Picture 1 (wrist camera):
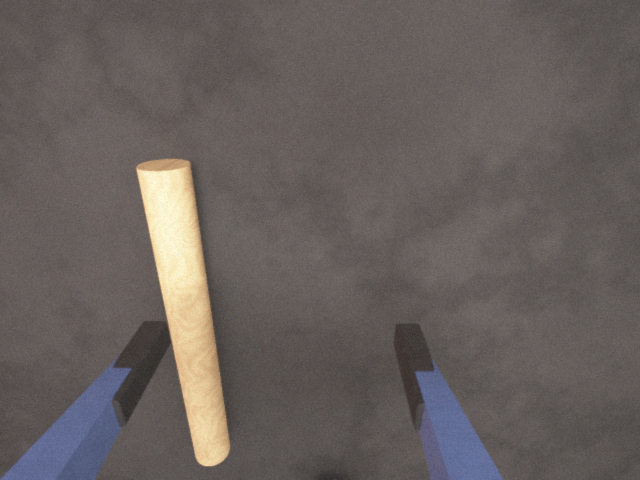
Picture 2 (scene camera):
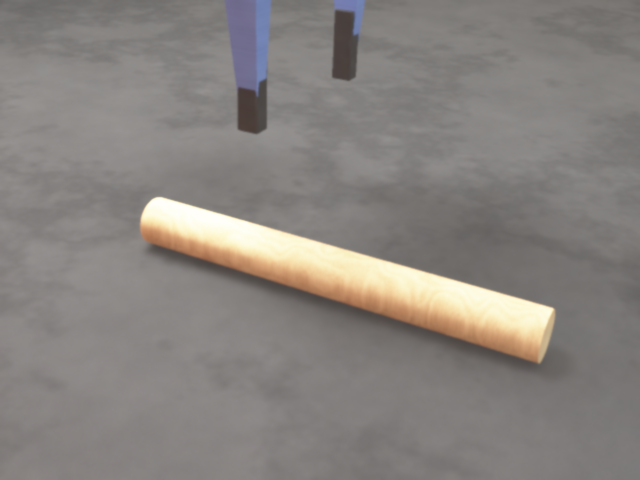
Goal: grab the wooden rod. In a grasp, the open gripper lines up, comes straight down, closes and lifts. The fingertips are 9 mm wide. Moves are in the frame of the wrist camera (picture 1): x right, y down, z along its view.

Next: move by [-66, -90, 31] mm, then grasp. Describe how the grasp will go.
The fingers miss it, and close on air.

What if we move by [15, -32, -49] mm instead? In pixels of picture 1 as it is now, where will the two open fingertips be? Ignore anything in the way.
[154, 262] and [481, 265]

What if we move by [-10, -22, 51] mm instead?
[188, 269] and [357, 271]

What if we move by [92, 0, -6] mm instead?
[390, 335] and [624, 338]

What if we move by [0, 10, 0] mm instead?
[169, 356] and [394, 358]

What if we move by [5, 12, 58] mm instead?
[219, 328] and [383, 330]
